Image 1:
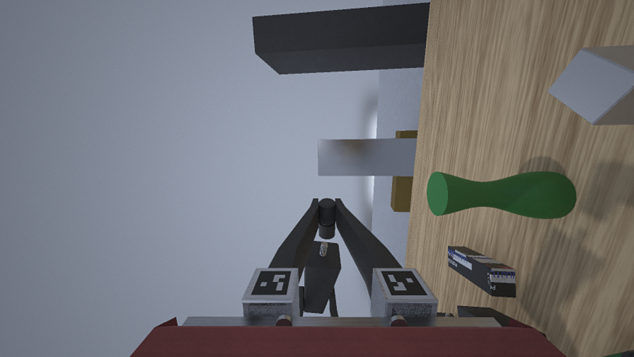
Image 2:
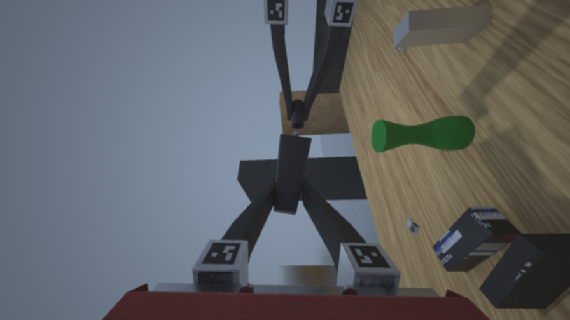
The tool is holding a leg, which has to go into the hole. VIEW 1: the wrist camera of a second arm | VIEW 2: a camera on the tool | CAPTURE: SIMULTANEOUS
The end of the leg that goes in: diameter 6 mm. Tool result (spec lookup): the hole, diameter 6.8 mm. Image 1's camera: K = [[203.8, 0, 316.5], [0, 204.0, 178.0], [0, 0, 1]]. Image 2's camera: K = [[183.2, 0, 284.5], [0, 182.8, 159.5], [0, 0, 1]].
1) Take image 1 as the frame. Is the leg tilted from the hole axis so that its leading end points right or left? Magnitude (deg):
Right, 7.7°
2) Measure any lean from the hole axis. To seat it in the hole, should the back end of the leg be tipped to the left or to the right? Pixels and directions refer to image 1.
right
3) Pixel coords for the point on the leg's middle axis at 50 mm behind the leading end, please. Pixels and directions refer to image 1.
[317, 281]
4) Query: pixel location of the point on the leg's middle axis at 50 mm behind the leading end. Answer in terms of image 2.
[289, 176]
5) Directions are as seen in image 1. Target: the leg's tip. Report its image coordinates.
[324, 243]
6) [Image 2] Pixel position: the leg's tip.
[296, 133]
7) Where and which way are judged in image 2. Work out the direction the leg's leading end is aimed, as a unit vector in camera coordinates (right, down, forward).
[0.15, -0.91, 0.38]
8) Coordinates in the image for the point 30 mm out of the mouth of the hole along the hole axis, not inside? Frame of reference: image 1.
[326, 260]
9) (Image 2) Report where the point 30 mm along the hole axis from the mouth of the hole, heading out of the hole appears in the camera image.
[298, 149]
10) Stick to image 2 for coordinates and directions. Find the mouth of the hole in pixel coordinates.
[297, 125]
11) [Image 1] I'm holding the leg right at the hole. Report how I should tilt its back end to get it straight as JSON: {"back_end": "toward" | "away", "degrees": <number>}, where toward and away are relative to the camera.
{"back_end": "toward", "degrees": 1.9}
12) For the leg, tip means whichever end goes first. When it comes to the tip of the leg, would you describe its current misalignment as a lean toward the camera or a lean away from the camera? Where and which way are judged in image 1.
Toward
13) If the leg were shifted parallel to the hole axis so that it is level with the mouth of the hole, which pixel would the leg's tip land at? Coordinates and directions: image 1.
[324, 234]
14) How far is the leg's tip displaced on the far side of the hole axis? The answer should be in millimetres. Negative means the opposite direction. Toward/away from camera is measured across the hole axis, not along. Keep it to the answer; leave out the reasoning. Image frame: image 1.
-0.1
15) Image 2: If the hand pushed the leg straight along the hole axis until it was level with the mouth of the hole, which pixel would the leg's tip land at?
[296, 125]
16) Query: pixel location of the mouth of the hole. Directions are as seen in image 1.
[326, 234]
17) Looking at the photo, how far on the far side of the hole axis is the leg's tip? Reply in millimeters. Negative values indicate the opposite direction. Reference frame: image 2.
-0.2
